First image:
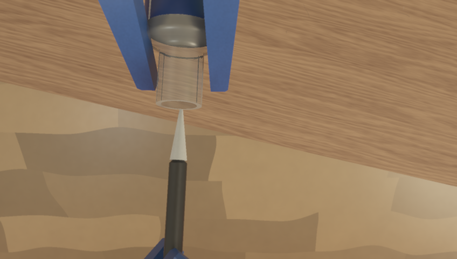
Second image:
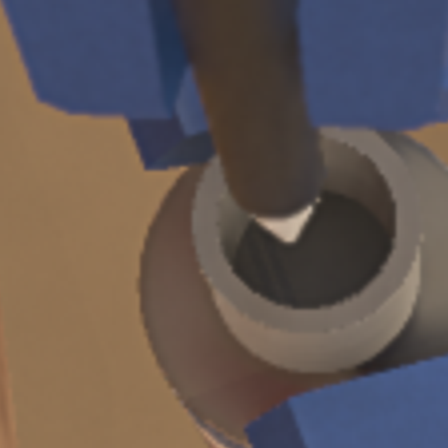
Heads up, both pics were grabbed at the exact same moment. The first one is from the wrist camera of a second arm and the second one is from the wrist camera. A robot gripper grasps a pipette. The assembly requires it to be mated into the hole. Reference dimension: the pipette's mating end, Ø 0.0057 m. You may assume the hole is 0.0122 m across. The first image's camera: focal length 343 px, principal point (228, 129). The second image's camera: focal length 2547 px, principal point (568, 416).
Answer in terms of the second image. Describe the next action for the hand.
It's lined up and straight, so slide it straight in.
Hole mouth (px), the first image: (178, 105)
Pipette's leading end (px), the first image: (181, 109)
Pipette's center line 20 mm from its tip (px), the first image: (177, 168)
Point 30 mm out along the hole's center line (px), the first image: (173, 194)
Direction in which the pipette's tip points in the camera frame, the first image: [0.04, -0.99, 0.15]
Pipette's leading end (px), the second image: (288, 233)
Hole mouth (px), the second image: (307, 221)
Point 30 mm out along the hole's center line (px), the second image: (288, 112)
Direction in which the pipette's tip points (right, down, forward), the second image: [-0.06, 0.13, 0.99]
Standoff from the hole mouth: 1.2 mm
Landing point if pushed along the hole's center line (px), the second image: (289, 237)
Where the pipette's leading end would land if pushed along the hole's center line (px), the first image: (181, 106)

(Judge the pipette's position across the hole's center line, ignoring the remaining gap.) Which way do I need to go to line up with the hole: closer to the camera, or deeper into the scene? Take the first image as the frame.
Closer to the camera.

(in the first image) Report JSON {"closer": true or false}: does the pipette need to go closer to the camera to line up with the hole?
{"closer": true}

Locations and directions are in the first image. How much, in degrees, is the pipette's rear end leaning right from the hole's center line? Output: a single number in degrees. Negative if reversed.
0

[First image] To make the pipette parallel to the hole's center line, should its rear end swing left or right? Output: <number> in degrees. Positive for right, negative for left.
0
